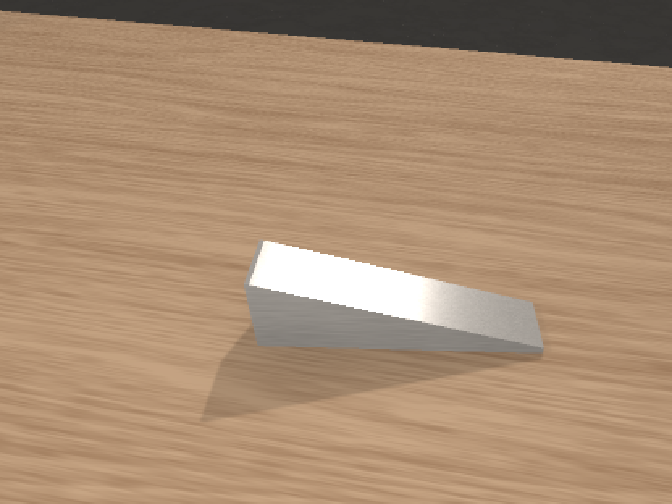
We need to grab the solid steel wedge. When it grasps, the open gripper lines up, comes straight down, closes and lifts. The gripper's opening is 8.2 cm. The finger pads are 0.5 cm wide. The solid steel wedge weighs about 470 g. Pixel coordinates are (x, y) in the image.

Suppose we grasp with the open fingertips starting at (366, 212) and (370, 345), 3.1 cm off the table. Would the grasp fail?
Yes.
